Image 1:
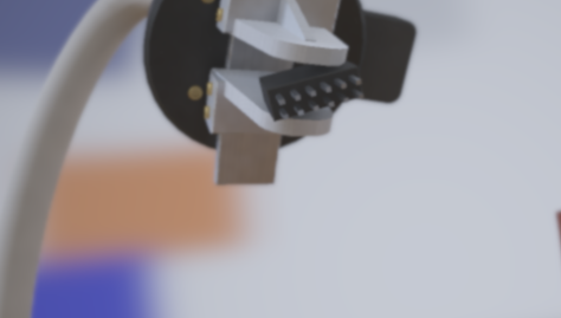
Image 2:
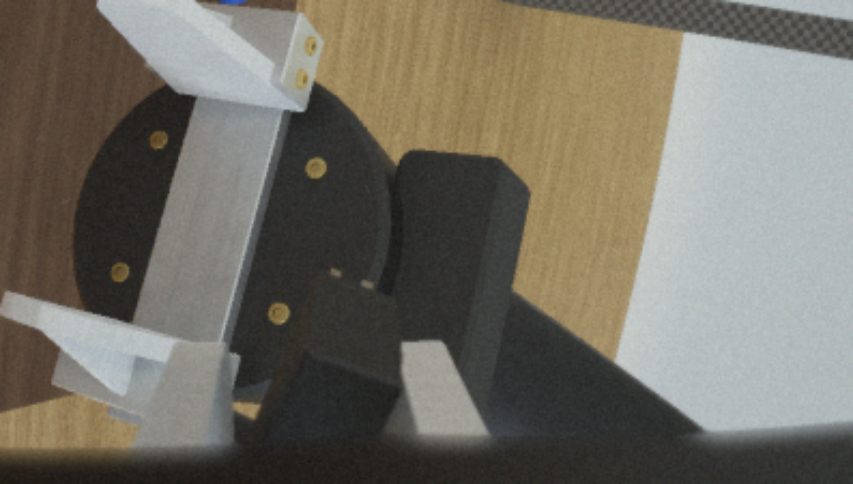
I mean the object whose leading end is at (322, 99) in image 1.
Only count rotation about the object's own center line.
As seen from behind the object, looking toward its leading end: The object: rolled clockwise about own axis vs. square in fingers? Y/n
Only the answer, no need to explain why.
yes

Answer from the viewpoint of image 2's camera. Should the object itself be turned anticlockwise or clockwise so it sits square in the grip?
anticlockwise

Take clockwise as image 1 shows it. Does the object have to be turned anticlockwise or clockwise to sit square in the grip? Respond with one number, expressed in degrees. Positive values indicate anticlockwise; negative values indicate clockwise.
-21
